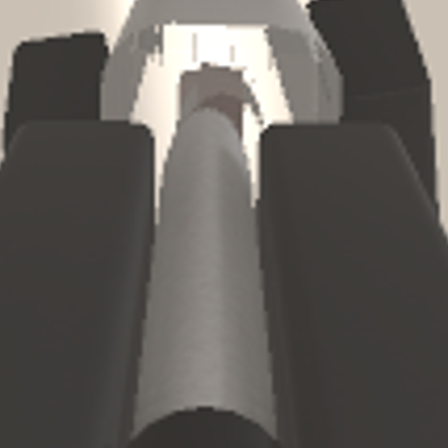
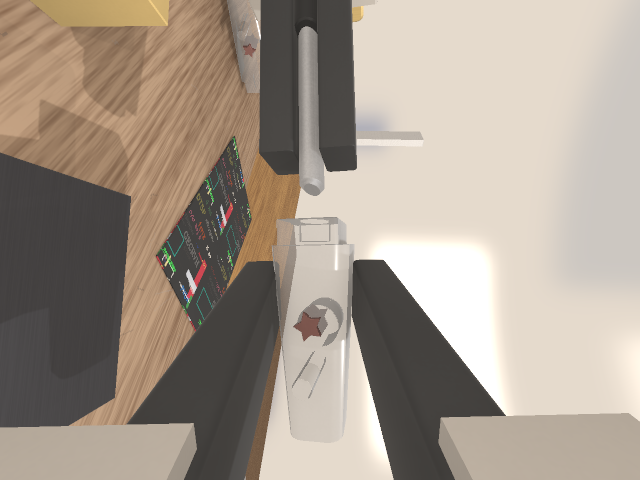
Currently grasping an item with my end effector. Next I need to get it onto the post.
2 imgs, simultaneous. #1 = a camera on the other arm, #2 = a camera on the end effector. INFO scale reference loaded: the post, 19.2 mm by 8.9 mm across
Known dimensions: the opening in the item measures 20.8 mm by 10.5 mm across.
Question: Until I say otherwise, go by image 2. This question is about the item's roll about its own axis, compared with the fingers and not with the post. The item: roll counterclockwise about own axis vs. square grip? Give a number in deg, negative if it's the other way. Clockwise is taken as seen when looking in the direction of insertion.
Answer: +11
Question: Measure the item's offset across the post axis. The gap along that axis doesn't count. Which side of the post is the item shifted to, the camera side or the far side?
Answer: The camera side, 3.0 mm.
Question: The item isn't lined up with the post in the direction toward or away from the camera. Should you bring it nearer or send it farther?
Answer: Farther
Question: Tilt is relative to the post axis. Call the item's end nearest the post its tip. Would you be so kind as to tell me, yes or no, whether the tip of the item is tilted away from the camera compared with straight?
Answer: No
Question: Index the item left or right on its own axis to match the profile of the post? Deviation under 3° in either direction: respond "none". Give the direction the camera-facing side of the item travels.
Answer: none
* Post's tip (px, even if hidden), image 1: (206, 198)
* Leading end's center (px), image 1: (219, 183)
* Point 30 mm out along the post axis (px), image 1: (206, 113)
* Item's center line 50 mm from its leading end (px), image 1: (213, 34)
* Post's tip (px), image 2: (312, 190)
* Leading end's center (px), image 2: (315, 221)
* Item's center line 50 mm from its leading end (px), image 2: (318, 361)
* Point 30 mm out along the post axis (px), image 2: (313, 270)
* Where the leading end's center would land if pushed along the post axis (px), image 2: (314, 187)
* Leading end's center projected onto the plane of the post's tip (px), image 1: (220, 225)
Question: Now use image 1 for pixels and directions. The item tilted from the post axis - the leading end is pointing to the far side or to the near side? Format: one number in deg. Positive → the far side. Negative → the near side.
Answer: +6
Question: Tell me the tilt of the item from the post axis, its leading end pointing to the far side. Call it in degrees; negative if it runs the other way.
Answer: +6
